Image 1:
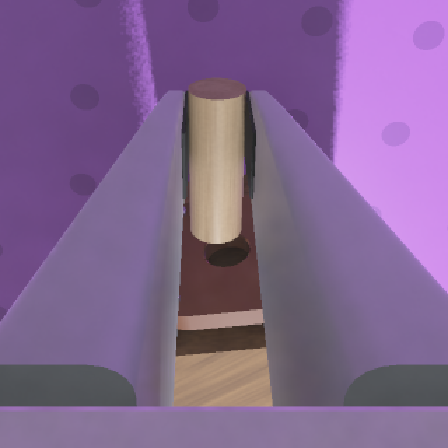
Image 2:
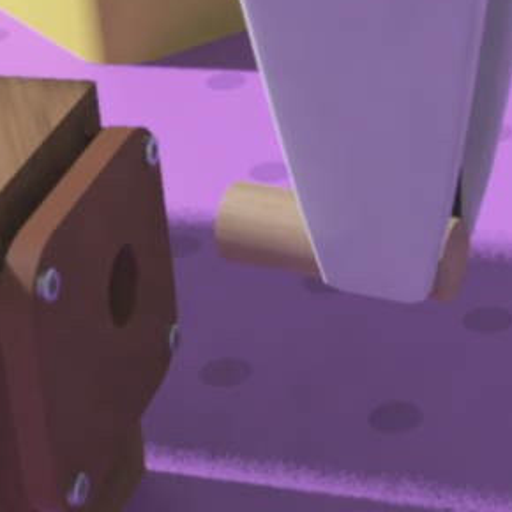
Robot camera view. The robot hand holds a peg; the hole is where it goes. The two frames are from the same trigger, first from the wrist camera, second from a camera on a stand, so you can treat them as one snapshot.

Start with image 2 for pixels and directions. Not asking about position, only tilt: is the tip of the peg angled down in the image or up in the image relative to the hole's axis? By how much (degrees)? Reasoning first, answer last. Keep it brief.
Tip at (232, 220)
30 mm back along its center line: (421, 254)
If it were straight, that would be at (430, 233)
The difference has a component of 22.4 px down in the image
At about 6.96 px/mm, that's 22.4 / 6.96 = 3.2 mm
Its back end leans asin(3.2 / 30) = 6° that way, so its tip points up in the image
Answer: up, 6 degrees
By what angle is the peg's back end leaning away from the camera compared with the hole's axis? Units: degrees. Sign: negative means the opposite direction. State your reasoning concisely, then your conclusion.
If it were straight, the peg would be seen about 72° from end-on
It's seen about 66° from end-on
Its back end leans 72 - 66 = 6° towards the camera, so its tip points away from the camera
Answer: -6
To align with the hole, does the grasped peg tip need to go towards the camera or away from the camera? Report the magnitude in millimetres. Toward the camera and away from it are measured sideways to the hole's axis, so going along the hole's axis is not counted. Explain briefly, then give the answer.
Image 2: tip at (232, 220), hole at (124, 286)
Image 1: tip at (215, 226), hole at (226, 249)
Let g be the gap along the axis, d the offset away from image 2's camera, and s the offset downward in image 2
s ≈ -11.0 mm
In image 2 it looks 14.9 mm out along the axis: 0.94 g + 0.35 d + 0.01 s = 14.9
In image 1 it looks -1.6 mm across the axis (right is positive): -0.81 d + 0.59 s = -1.6
Solving: g = 18.2 mm, d = -6.0 mm
Answer: away, 6.0 mm
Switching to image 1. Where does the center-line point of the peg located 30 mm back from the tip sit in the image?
(216, 110)
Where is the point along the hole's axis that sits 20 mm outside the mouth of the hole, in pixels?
(216, 189)
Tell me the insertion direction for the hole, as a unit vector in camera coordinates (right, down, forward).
[0.15, 0.88, 0.44]
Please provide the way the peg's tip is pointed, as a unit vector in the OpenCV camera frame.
[0.00, 0.91, 0.42]
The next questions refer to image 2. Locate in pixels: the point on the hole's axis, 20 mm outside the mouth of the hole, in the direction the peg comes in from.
(250, 295)
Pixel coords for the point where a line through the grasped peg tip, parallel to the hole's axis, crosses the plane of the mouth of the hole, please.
(116, 212)
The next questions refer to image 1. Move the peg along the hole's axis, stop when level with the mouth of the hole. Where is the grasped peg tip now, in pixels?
(226, 284)
